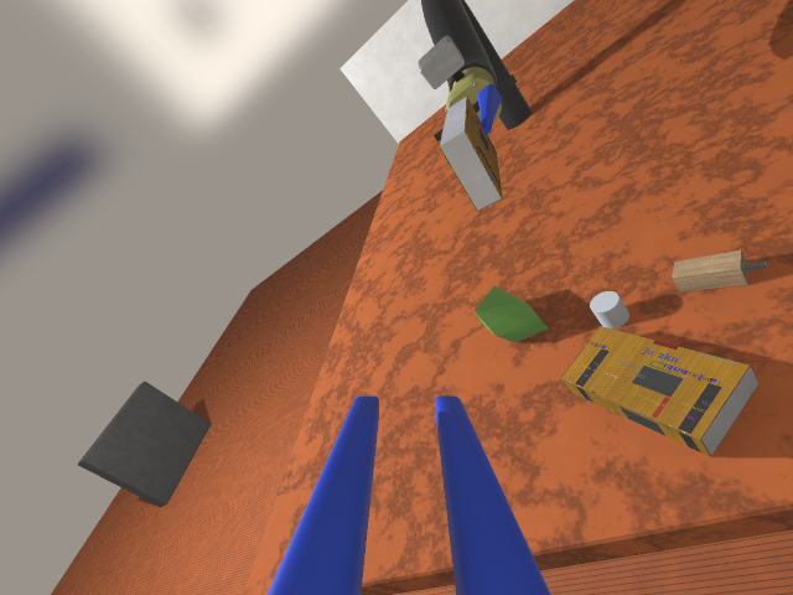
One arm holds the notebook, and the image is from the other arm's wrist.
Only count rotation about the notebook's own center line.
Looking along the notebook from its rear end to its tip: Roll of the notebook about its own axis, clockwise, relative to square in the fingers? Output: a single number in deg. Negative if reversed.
-5

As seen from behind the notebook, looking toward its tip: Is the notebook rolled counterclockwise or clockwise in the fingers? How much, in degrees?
counterclockwise, 5°

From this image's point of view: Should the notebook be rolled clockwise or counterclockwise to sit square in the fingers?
counterclockwise

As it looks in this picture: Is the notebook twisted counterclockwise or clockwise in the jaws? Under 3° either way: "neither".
clockwise
